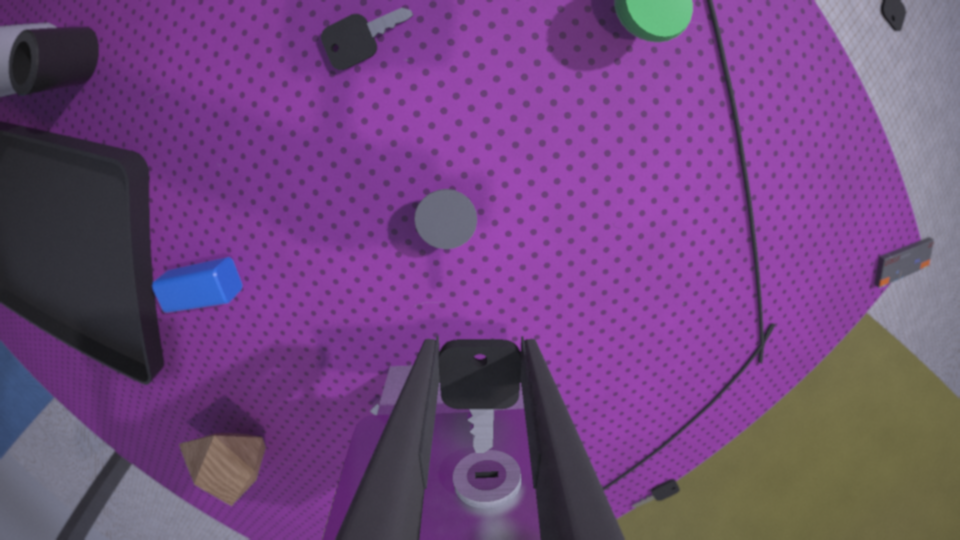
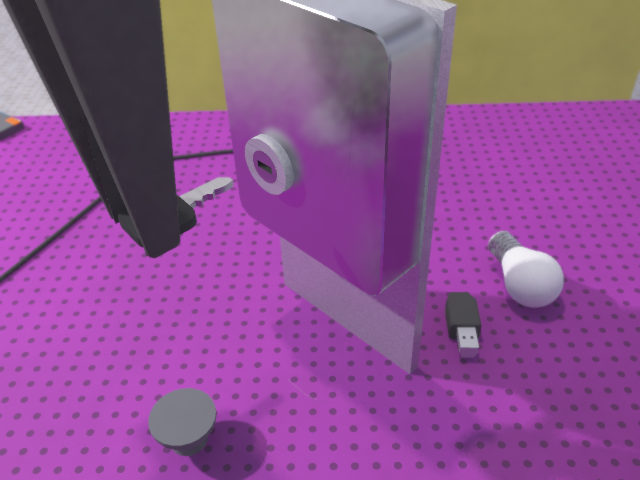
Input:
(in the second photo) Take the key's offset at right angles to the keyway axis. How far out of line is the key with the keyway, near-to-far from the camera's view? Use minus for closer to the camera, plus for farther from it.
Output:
-2 mm
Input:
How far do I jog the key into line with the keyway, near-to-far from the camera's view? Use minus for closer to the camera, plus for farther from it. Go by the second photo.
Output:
+2 mm
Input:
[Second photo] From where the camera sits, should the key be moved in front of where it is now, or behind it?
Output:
behind
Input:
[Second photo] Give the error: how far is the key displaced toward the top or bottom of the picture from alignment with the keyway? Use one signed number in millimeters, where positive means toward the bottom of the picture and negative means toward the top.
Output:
-1 mm
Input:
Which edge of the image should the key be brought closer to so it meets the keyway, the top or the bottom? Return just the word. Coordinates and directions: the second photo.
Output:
bottom
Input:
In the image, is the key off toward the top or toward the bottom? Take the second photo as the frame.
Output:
Top
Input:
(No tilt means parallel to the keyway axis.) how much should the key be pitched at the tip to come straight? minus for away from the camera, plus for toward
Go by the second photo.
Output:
-5°
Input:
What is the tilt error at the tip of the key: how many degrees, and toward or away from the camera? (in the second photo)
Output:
5° toward the camera
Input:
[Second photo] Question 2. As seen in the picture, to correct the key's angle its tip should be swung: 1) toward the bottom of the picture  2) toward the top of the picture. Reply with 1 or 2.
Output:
2
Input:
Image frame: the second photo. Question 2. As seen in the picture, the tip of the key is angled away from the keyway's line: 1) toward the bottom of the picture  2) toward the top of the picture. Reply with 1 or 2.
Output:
1
